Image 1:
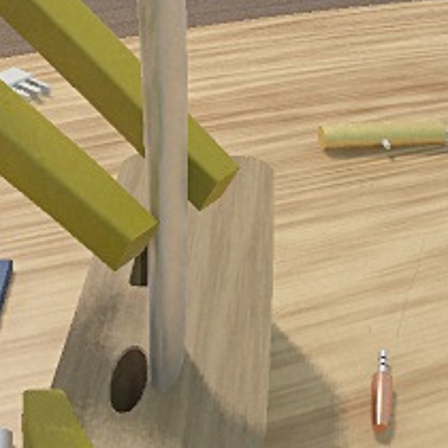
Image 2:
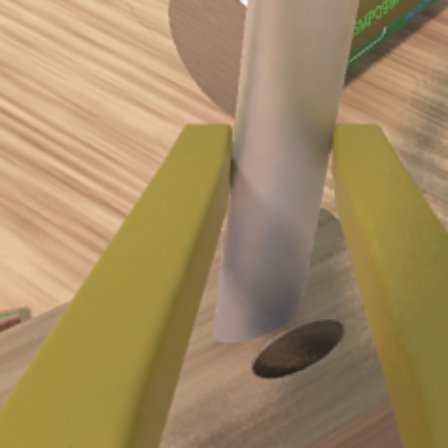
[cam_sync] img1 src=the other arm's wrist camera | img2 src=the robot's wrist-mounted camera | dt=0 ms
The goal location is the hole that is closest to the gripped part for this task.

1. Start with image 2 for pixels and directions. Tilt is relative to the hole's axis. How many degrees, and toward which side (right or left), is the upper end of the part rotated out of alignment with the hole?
3° to the right
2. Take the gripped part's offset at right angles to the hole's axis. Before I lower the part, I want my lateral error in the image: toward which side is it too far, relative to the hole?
The left.
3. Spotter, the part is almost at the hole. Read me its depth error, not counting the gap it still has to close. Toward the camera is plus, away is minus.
-4.5 mm
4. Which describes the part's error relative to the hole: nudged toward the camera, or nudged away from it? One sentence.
It's nudged away from the camera.
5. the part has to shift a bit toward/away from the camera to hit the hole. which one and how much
toward, 4.5 mm
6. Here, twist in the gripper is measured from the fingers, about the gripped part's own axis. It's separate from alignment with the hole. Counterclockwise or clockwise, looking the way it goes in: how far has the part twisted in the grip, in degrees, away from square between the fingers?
counterclockwise, 29 degrees
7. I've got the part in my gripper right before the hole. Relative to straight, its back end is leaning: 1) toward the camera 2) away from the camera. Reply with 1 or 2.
2
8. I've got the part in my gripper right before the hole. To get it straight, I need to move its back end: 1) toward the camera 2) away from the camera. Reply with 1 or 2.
1
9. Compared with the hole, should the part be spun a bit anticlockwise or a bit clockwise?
anticlockwise
